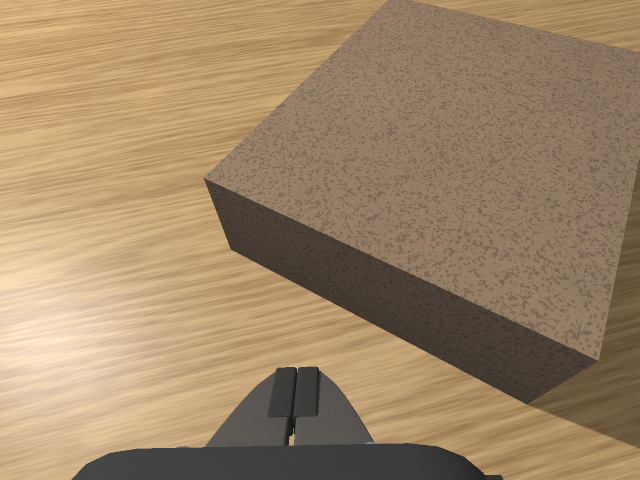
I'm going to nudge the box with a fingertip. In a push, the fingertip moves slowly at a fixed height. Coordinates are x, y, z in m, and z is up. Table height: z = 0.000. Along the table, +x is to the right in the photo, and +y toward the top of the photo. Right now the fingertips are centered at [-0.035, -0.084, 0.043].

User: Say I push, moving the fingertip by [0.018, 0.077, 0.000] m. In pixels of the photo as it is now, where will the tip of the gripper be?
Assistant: [346, 190]

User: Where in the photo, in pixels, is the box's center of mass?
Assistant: [444, 153]

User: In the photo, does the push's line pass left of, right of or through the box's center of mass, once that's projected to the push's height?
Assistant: Left of it

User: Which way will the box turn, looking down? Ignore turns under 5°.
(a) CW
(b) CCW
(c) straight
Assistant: a

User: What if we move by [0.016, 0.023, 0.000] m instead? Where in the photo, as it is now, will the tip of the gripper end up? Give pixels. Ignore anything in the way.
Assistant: [347, 307]

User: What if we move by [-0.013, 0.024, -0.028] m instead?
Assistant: [273, 337]

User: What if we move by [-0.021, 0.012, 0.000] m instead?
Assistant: [235, 340]

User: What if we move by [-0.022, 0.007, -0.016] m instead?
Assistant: [239, 370]
